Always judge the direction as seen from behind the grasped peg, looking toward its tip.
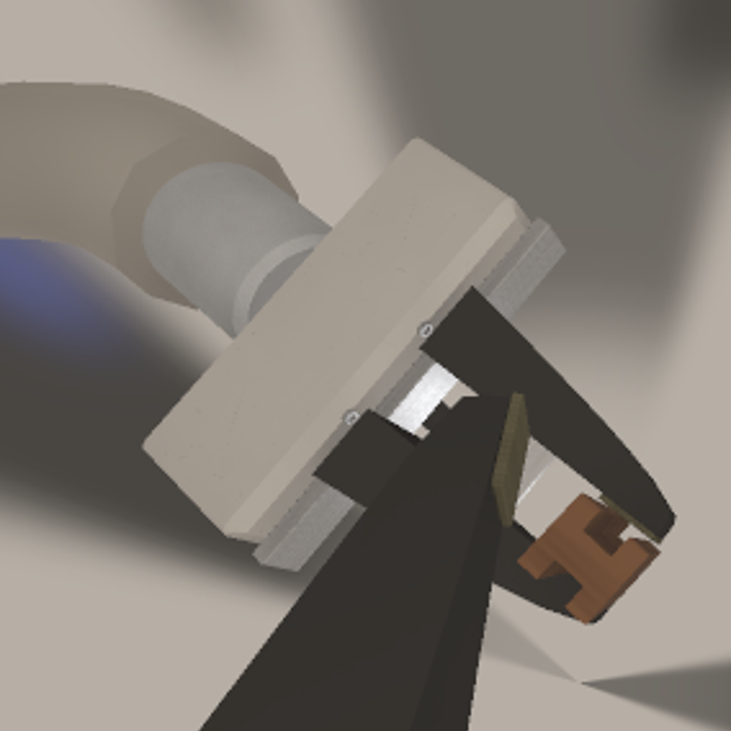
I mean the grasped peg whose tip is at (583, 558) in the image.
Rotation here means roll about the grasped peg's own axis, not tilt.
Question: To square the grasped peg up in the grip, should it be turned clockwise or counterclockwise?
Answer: clockwise

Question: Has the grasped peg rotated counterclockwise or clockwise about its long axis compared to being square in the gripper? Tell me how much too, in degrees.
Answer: counterclockwise, 4.6°
